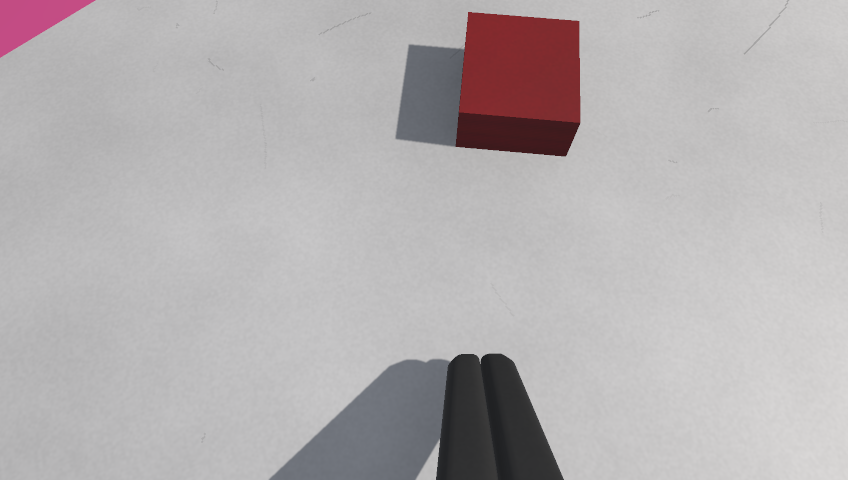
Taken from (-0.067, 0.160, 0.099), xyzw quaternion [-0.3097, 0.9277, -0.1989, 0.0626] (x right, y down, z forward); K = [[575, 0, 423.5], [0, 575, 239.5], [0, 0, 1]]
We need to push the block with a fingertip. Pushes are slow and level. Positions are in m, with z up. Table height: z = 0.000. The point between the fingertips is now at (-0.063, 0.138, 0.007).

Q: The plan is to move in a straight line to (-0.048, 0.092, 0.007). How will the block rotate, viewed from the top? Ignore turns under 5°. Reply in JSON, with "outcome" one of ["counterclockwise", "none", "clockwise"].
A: {"outcome": "counterclockwise"}

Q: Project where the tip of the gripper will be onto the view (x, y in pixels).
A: (551, 124)
